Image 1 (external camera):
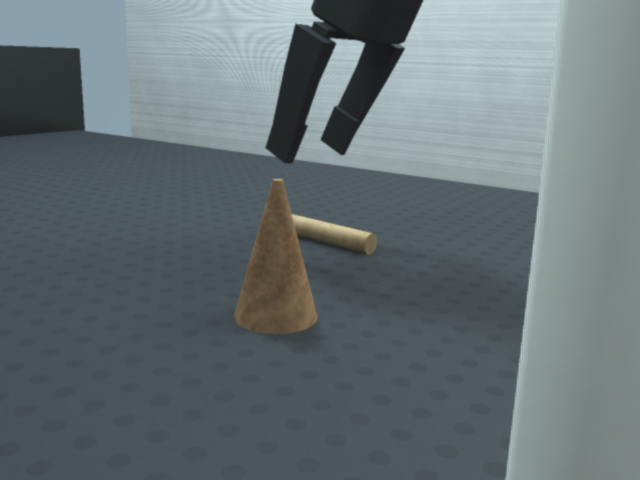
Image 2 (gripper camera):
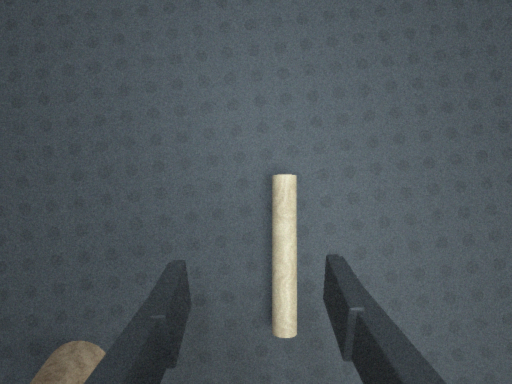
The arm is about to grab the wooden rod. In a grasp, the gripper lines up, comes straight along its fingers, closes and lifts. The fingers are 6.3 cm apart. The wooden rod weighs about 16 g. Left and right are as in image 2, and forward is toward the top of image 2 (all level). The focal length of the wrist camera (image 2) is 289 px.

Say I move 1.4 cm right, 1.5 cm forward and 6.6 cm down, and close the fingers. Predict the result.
It's held firmly, and lifts cleanly.
